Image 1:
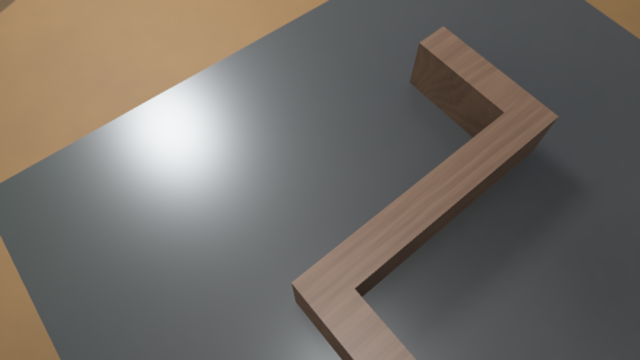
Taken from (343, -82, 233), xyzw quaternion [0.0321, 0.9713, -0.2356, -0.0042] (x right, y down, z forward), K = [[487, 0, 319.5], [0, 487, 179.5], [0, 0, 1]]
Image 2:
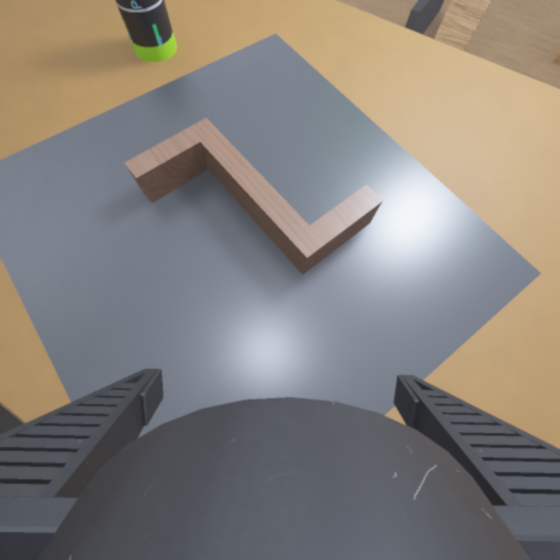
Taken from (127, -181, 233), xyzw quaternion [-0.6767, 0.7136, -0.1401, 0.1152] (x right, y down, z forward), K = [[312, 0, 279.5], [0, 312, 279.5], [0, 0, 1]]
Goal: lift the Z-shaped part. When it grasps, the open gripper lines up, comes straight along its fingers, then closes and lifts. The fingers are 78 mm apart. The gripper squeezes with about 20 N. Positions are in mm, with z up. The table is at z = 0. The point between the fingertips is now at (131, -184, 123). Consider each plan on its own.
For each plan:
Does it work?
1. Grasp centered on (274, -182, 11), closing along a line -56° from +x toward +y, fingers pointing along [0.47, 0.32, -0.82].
Yes
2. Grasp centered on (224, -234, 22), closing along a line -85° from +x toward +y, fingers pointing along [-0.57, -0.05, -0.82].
No
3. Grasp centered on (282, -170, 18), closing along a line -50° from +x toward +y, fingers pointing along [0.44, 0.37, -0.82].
Yes
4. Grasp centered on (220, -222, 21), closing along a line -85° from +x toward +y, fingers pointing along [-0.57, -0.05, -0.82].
No
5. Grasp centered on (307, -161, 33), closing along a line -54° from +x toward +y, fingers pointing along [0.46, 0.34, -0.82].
Yes
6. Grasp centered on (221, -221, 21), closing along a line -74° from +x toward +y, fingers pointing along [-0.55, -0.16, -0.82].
No
